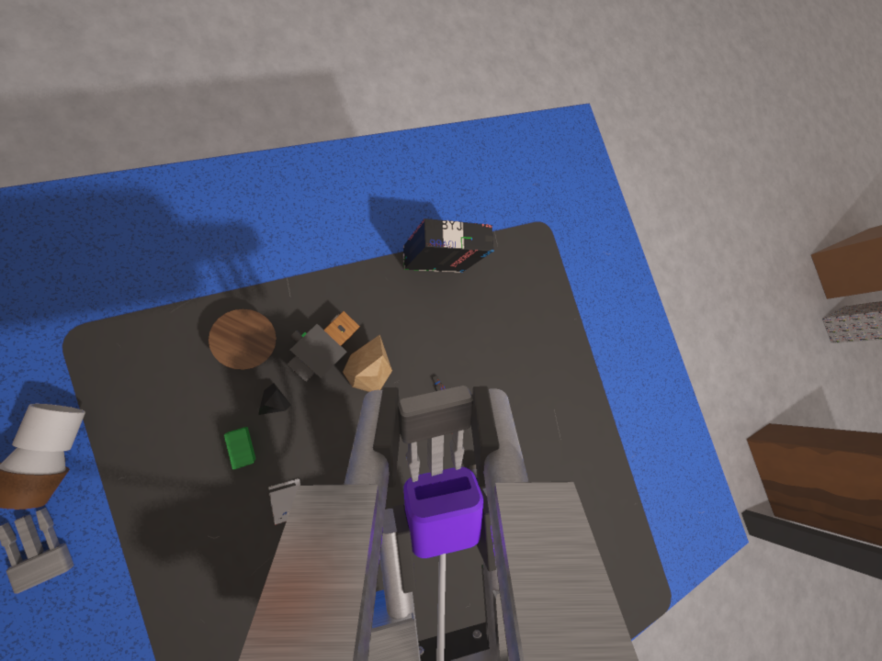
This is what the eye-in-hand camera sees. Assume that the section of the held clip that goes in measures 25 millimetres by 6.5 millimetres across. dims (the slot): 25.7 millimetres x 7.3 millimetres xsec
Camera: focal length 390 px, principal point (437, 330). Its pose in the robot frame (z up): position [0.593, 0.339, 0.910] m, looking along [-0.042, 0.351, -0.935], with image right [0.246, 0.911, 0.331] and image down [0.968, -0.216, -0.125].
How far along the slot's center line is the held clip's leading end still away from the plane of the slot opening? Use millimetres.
9 mm
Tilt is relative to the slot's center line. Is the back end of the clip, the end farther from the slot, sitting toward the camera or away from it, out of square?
Toward the camera
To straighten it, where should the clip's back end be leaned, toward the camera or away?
It should be leaned away from the camera.
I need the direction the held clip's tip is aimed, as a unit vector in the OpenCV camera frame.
[-0.01, 0.82, 0.58]
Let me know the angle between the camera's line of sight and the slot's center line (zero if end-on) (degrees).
37.0°
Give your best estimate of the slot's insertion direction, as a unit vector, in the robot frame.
[0.81, 0.00, -0.59]
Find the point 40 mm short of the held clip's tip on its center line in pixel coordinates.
(435, 406)
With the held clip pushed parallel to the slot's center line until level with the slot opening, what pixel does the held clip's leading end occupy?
(435, 482)
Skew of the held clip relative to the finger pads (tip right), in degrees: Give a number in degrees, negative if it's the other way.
-1.0
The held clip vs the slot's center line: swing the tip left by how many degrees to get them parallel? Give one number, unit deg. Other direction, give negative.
-1.0
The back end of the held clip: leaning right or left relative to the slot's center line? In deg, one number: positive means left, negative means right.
-1.0
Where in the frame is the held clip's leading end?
(434, 469)
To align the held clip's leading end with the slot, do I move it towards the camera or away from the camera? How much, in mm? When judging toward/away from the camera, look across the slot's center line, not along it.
Towards, 3 mm
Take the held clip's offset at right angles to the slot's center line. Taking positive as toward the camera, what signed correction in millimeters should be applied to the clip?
+3 mm
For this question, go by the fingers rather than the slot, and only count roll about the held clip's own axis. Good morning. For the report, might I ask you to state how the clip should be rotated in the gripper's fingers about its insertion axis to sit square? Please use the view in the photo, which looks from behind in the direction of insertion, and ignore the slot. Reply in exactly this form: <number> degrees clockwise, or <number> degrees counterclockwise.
17.5 degrees clockwise
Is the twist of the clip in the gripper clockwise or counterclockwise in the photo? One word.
counterclockwise
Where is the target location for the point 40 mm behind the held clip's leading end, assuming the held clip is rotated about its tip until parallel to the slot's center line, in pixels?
(433, 400)
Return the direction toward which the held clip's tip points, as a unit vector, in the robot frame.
[0.76, 0.01, -0.65]
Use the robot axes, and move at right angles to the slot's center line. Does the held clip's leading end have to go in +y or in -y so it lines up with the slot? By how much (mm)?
+y, 2 mm
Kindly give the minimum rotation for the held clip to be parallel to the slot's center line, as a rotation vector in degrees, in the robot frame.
[0, -4, -1]
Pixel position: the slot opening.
(442, 487)
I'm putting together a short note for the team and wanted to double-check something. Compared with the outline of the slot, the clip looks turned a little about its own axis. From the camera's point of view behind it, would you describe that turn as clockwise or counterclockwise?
Counterclockwise
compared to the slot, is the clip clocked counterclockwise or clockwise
counterclockwise
